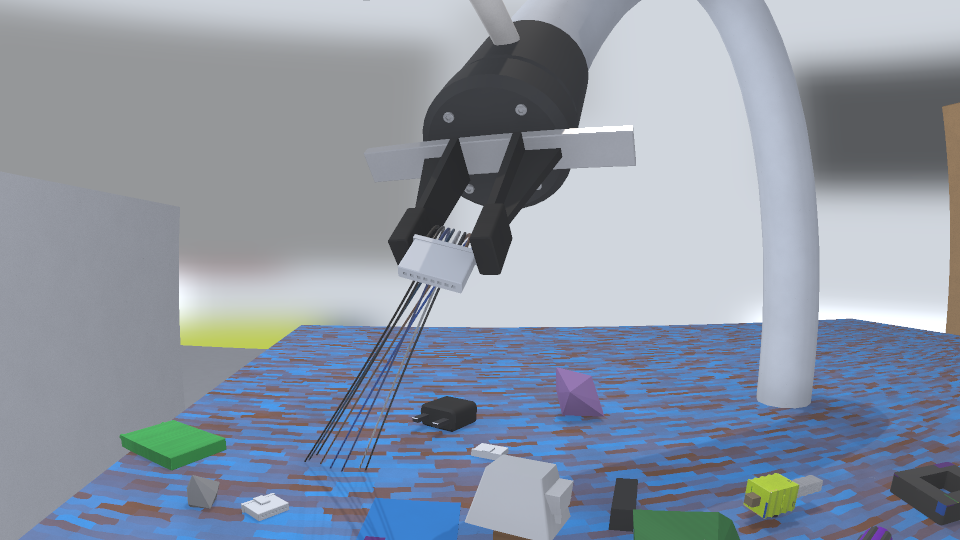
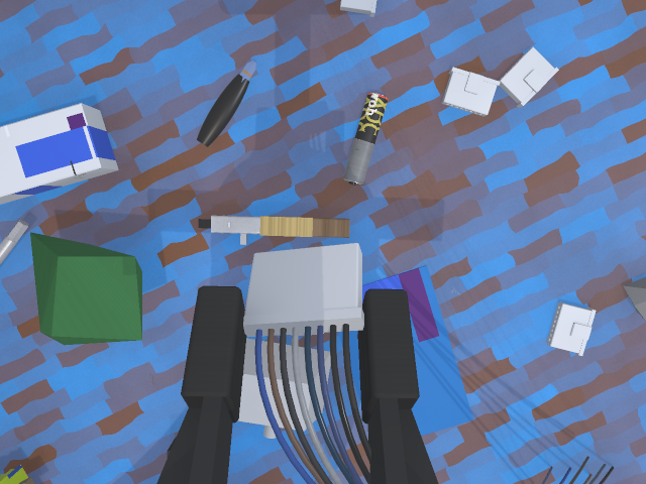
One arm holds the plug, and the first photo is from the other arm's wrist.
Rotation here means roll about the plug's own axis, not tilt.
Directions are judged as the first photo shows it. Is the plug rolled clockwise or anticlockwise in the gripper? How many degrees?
17° clockwise
